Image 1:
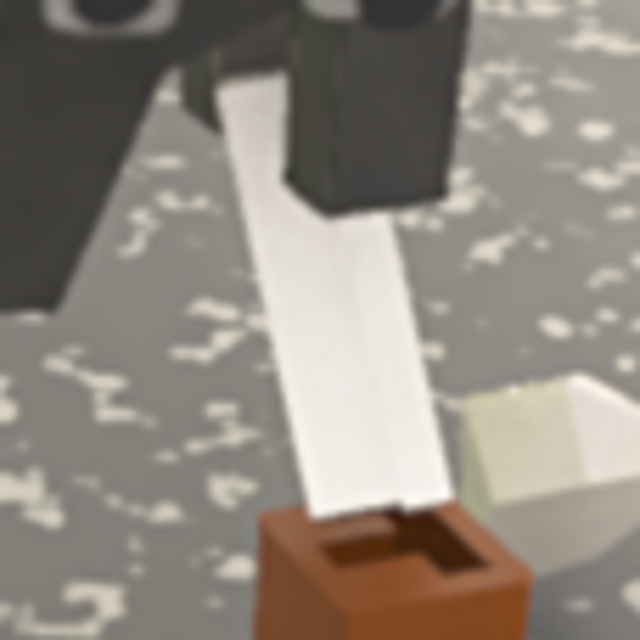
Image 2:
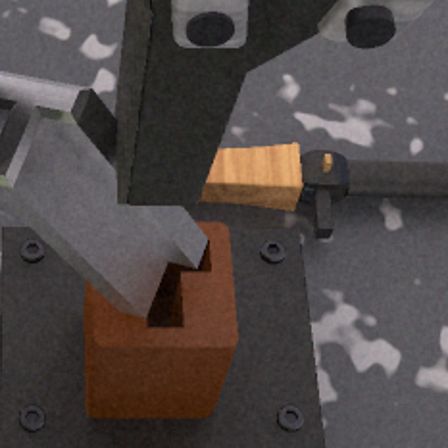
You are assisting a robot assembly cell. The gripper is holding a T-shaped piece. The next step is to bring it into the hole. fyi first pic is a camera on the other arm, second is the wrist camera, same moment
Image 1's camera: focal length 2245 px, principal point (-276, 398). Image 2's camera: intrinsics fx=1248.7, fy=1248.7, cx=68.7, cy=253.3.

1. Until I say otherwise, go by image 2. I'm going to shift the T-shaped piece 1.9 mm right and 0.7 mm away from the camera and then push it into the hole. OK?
Not yet. Swing the T-shaped piece's upper end 23° right and 11° away from the camera, pivoting on its bottom. Roll it 25° counterclockwise, as seen from its upper end. Then make that move, and push it straight in.
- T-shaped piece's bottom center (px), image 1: (382, 508)
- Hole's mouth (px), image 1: (392, 544)
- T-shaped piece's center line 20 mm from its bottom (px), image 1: (340, 323)
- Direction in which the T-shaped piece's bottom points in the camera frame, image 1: [0.24, 0.97, 0.07]
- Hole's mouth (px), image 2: (163, 282)
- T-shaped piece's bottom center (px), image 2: (151, 274)
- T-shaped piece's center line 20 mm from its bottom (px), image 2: (102, 220)
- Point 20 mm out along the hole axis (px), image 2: (177, 213)
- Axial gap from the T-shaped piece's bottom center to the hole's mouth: 3.2 mm
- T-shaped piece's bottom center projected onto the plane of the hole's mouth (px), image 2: (149, 284)
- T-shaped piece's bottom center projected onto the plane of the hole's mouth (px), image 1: (380, 535)
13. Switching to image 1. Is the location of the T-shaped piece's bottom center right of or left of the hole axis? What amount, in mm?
1.3 mm left
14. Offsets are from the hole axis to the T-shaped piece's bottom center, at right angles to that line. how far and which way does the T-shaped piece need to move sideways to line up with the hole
1.3 mm right
